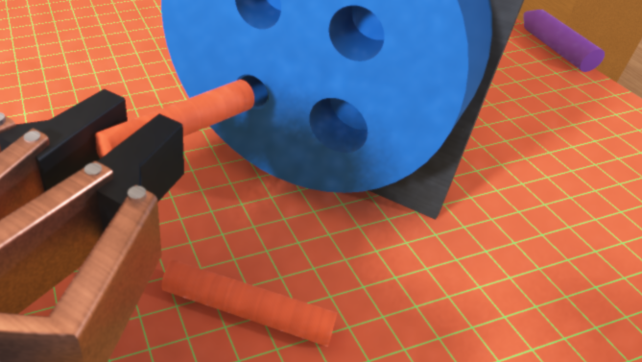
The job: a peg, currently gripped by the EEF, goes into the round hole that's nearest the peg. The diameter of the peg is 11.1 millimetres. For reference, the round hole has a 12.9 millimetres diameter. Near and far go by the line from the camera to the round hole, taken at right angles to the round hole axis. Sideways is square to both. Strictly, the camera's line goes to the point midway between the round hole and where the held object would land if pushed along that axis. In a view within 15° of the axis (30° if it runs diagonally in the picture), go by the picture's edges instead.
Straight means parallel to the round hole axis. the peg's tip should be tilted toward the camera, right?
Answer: no
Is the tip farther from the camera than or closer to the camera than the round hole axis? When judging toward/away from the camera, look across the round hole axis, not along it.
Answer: closer
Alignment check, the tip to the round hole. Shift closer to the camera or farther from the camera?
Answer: farther
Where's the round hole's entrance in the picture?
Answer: (251, 92)
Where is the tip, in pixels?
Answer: (243, 94)
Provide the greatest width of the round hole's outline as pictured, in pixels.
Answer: 35 px
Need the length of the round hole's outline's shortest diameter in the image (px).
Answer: 25 px
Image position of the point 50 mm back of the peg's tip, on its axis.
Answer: (125, 141)
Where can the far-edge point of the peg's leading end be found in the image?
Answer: (236, 101)
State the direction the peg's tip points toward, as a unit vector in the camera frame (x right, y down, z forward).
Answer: [0.77, -0.36, 0.53]
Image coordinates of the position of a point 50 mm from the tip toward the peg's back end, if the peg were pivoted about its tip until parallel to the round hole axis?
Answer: (153, 171)
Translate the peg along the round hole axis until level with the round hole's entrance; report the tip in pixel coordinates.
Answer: (258, 82)
